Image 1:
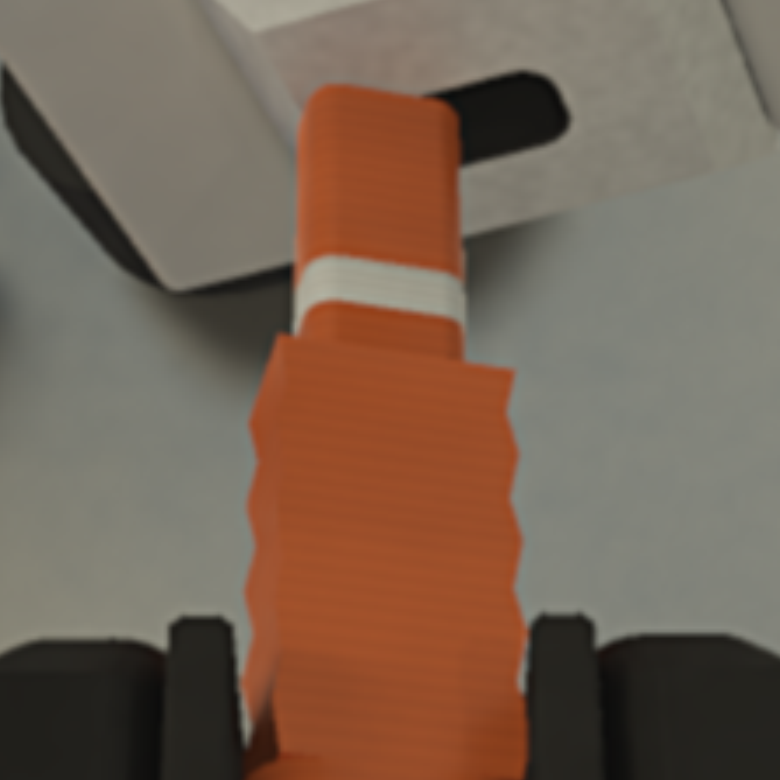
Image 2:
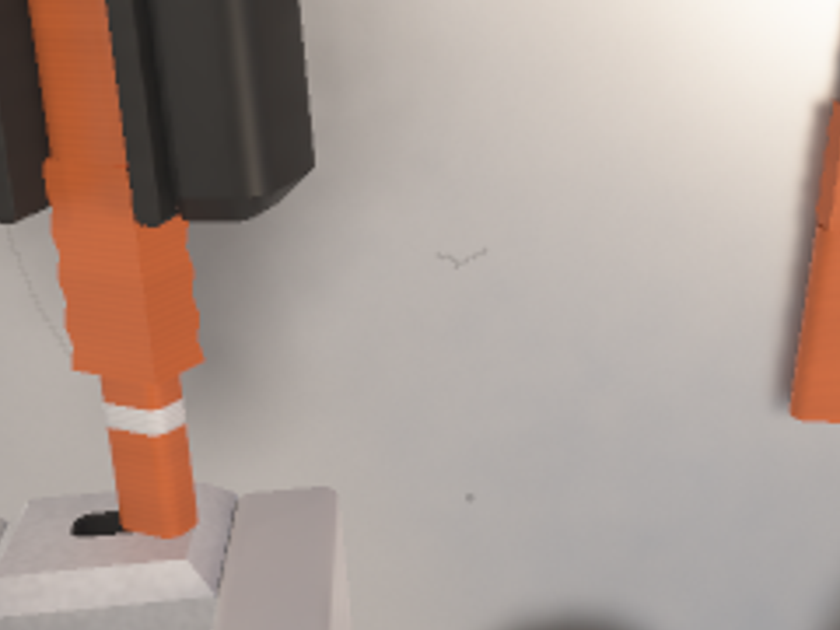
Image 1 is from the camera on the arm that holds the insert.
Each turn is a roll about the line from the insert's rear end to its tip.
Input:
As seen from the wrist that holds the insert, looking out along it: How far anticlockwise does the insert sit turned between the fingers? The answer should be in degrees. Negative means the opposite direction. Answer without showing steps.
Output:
-14
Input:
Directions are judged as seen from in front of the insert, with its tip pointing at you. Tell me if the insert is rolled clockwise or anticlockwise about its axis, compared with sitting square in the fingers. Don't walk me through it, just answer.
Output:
Anticlockwise
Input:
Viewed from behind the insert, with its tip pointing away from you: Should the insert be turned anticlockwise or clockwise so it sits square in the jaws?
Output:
Anticlockwise
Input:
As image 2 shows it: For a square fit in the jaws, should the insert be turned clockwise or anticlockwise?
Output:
Anticlockwise
